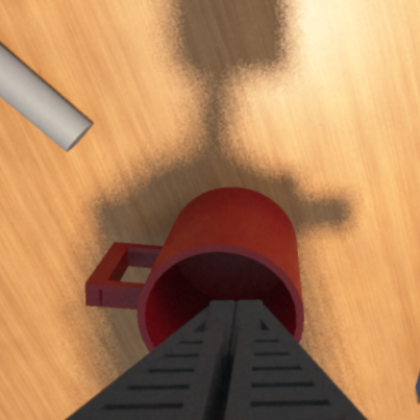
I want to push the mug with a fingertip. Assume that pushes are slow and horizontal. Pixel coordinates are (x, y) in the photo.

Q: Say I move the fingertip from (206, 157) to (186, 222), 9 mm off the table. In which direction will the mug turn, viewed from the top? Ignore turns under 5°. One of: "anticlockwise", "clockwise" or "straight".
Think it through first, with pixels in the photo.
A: In the photo, it goes mostly down.
The center of mass is at (217, 273). Projected to the push's height, it's at (222, 253).
The push's line passes left of the center of mass.
Pushing down, left of the center of mass, turns it counterclockwise.
Answer: anticlockwise
